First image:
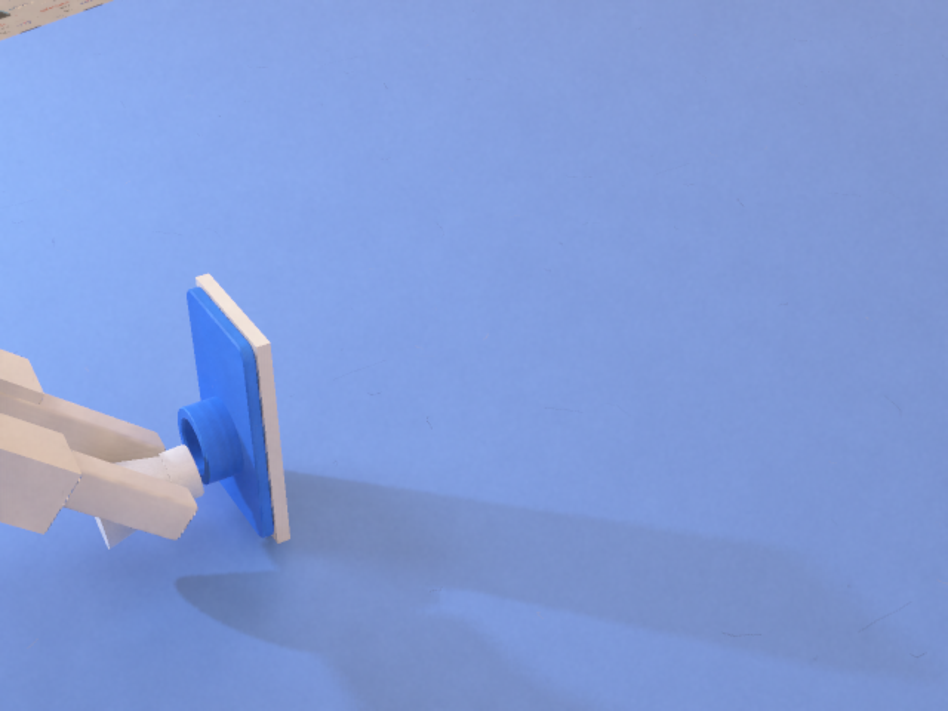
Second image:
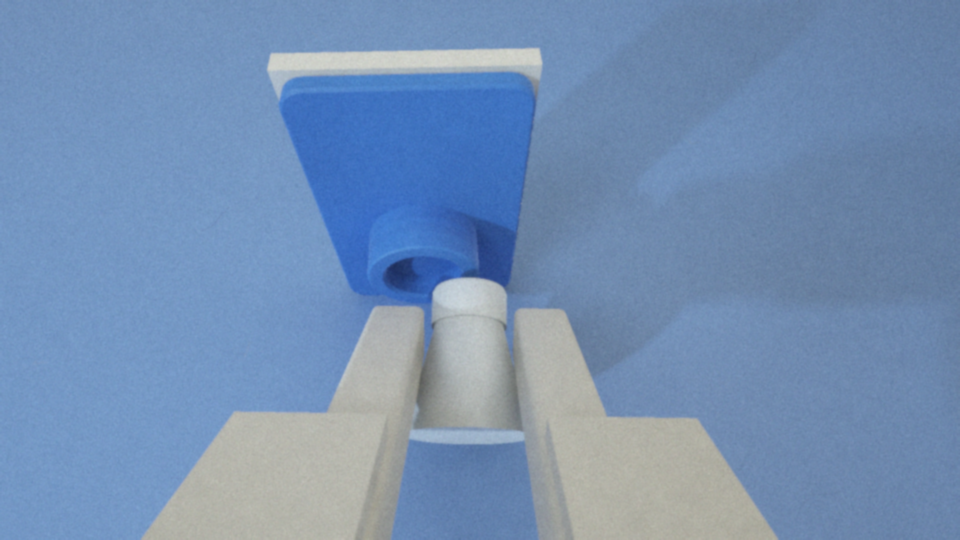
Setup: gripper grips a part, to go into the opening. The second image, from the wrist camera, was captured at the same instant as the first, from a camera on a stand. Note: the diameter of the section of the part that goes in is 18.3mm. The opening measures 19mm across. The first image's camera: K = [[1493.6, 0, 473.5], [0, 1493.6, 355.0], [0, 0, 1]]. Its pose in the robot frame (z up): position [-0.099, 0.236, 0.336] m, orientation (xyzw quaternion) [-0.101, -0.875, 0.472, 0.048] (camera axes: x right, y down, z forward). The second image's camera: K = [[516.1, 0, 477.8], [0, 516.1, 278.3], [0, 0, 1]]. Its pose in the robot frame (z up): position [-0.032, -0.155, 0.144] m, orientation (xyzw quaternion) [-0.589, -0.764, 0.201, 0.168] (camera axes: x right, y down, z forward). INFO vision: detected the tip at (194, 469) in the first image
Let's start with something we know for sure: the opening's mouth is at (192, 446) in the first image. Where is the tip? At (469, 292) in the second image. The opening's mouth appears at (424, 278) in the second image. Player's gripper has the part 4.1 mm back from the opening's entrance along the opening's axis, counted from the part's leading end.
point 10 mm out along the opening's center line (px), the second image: (424, 314)
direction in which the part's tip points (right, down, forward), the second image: [0.01, -0.91, 0.41]
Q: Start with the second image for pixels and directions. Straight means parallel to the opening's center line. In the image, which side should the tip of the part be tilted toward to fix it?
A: Left
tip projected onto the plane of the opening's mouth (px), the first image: (205, 465)
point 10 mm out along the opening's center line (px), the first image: (164, 455)
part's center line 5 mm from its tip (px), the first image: (180, 475)
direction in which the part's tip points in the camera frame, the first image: [0.89, -0.34, 0.31]
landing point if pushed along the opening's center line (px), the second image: (468, 278)
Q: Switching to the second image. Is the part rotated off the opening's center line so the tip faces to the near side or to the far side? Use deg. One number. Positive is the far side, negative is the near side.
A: -6
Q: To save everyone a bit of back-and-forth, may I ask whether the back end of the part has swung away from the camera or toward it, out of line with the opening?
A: Away
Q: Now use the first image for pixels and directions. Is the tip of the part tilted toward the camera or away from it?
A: toward
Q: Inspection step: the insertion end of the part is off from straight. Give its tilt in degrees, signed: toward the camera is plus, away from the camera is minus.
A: 7°
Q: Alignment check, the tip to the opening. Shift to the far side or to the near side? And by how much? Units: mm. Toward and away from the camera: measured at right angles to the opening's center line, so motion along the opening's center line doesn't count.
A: far side, 8.5 mm
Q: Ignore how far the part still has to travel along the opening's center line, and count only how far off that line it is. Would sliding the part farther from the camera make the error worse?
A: No
